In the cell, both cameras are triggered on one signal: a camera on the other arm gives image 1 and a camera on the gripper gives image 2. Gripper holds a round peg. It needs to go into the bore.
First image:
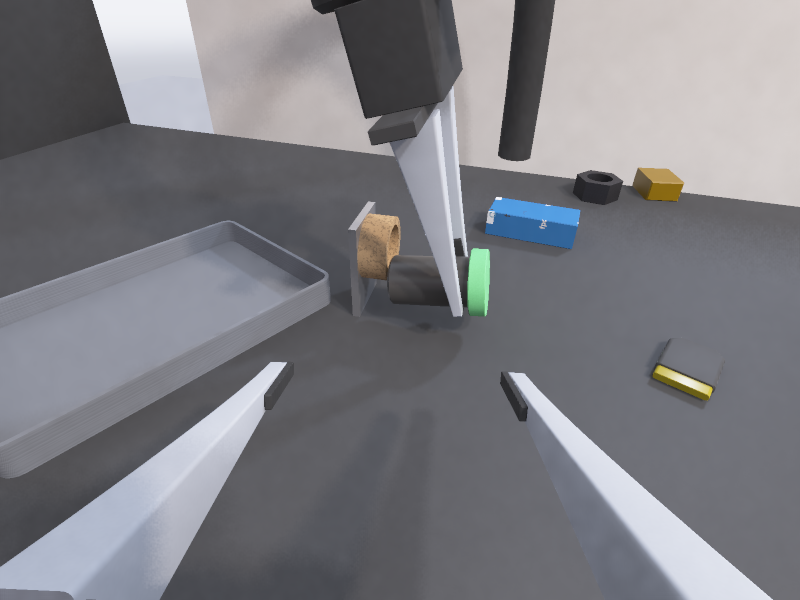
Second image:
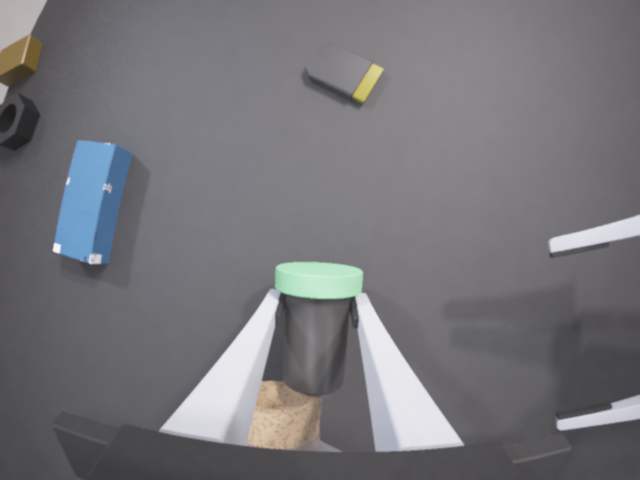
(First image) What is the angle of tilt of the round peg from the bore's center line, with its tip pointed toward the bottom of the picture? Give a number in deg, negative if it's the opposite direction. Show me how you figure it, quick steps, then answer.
Tip at [393, 279]
50 mm back along its center line: [474, 282]
If it were straight, that would be at [473, 290]
The difference has a component of 8.3 px toward the top of the picture
At about 1.68 px/mm, that's 8.3 / 1.68 = 4.9 mm
Its rear end leans asin(4.9 / 50) = 6° that way, so its tip points toward the bottom of the picture
=> 6

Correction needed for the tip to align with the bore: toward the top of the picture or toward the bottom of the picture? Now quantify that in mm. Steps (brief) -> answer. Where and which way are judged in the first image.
Tip at [393, 279], bore at [393, 248]
Gap along the axis ≈ 3.9 mm
Pushed straight in, it lands at [387, 278]
Its miss has a component of 30.3 px toward the bottom of the picture
Scale that way ≈ 1.6 px/mm
Offset = 30.3 / 1.6 = 18.9 mm
=> 18.9 mm up

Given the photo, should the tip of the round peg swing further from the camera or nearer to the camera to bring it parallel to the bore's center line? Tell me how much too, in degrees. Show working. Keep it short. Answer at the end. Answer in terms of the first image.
If it were straight, the round peg would be seen about 79° from end-on
It's seen about 75° from end-on
Its rear end leans 79 - 75 = 4° nearer to the camera, so its tip points further from the camera
=> 4° nearer

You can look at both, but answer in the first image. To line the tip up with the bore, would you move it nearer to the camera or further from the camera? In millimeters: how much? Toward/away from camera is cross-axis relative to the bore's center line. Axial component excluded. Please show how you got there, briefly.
The first image: tip at [393, 279], bore at [393, 248]
The second image: tip at [313, 382], bore at [277, 396]
Let g be the gap along the axis, d the offset away from the first image's camera, and s the offset downward in the first image
s ≈ 19.0 mm
In the first image it looks 2.2 mm out along the axis: 0.98 g + 0.2 d - 0.01 s = 2.2
In the second image it looks 17.5 mm across the axis (right is positive): -0.78 d + 0.62 s = 17.5
Solving: g = 3.9 mm, d = -7.3 mm
=> 7.3 mm further
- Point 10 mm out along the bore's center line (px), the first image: [408, 250]
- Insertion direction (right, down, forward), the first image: [-0.97, -0.14, 0.17]
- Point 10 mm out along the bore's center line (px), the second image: [277, 376]
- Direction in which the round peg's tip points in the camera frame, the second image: [-0.05, 1.00, 0.07]
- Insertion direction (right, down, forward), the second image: [-0.05, 1.00, -0.05]
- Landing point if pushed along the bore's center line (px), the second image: [312, 389]

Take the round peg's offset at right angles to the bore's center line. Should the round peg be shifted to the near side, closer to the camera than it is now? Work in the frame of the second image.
Yes

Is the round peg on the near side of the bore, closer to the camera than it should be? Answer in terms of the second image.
No

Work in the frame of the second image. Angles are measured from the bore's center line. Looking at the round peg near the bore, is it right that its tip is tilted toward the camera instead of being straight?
No

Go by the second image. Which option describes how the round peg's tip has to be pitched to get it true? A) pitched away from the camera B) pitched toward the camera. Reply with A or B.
B
